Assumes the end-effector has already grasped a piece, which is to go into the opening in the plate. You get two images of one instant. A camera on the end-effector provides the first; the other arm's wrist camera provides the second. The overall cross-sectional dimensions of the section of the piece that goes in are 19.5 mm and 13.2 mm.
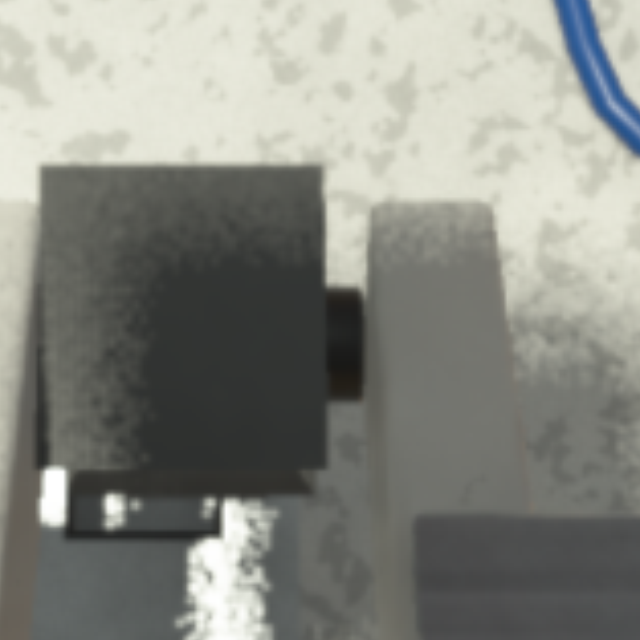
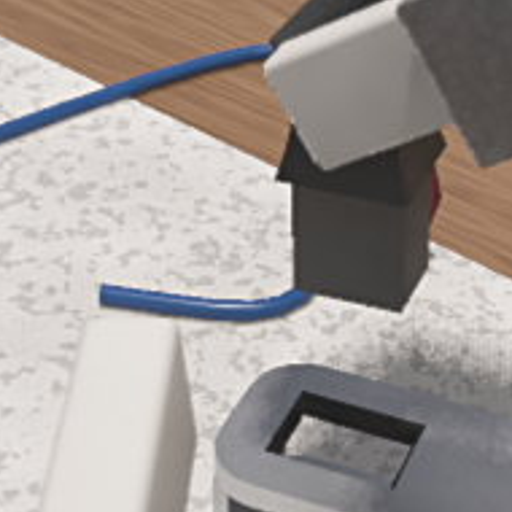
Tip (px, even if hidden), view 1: [198, 397]
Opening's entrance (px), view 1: [144, 429]
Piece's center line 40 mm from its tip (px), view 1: [184, 330]
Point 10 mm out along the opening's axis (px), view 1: [139, 424]
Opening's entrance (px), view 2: [346, 437]
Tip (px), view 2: [361, 282]
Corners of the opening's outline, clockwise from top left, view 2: [305, 394], [419, 427], [390, 483], [271, 448]
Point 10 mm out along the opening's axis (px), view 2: [349, 394]
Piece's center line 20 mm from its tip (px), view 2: [362, 180]
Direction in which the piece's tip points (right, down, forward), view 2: [-0.03, 0.83, 0.55]
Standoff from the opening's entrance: 29.3 mm
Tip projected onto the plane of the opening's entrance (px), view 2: [351, 413]
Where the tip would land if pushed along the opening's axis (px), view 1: [203, 416]
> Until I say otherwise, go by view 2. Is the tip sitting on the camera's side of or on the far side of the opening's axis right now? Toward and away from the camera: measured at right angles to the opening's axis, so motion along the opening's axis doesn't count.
Far side
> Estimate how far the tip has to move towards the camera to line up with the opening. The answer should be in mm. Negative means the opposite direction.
6.7
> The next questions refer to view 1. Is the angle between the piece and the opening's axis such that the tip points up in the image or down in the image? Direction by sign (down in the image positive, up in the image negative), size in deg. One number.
3
